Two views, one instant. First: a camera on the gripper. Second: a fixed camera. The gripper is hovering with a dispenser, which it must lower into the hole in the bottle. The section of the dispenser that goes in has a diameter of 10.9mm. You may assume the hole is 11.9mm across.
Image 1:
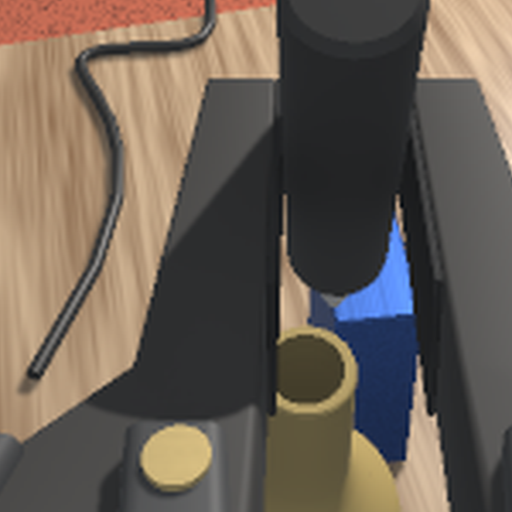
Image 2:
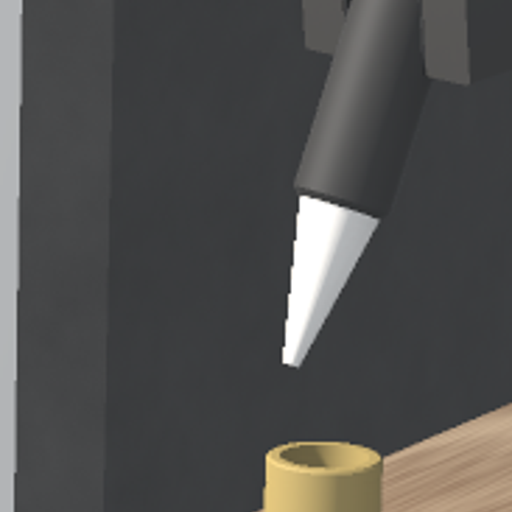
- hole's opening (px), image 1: (306, 368)
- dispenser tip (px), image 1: (333, 299)
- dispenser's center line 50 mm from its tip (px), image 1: (342, 155)
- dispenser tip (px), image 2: (290, 364)
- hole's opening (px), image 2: (324, 456)
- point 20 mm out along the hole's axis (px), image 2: (329, 308)
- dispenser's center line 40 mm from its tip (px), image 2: (381, 75)
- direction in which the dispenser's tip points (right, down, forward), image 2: [-0.30, 0.95, 0.01]
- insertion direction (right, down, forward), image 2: [-0.02, 0.97, 0.24]
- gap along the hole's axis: 1.21 cm
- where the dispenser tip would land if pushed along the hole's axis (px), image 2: (288, 453)
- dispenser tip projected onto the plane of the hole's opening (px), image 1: (331, 351)
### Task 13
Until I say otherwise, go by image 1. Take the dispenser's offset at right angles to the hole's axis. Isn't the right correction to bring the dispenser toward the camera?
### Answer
Yes
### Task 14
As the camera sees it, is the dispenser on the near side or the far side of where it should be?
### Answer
the far side
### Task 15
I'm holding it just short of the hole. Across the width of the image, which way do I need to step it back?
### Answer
To the left.
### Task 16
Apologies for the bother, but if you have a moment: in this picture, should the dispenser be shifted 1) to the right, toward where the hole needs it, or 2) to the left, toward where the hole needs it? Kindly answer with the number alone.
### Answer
2
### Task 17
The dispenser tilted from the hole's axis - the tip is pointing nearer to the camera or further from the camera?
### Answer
further
